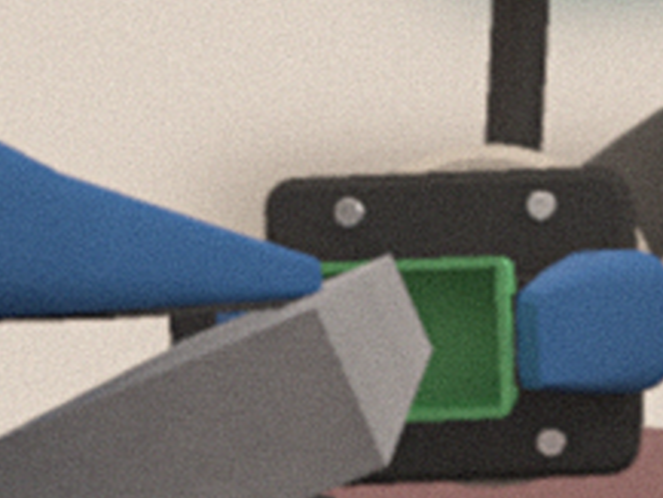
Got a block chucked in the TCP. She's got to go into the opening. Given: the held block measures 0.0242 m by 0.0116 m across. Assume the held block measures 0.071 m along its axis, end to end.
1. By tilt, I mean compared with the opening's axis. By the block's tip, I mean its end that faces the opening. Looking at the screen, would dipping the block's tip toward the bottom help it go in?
Yes
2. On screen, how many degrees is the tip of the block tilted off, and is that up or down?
3°, up
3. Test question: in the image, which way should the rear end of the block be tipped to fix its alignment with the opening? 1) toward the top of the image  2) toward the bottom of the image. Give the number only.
1
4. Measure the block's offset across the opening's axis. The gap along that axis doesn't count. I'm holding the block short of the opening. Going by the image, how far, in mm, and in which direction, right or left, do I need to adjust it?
4 mm, right
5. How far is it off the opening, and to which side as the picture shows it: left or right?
4 mm to the left
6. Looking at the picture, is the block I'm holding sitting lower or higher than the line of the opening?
higher
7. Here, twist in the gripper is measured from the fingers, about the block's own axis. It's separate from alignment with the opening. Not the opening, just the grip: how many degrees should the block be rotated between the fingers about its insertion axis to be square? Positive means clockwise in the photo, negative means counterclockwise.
21°
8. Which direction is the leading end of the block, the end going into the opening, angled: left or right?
left
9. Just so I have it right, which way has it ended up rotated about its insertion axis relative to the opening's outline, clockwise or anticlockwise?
Anticlockwise
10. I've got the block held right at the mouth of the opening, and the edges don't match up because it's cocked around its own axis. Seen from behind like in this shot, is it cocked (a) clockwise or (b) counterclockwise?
b
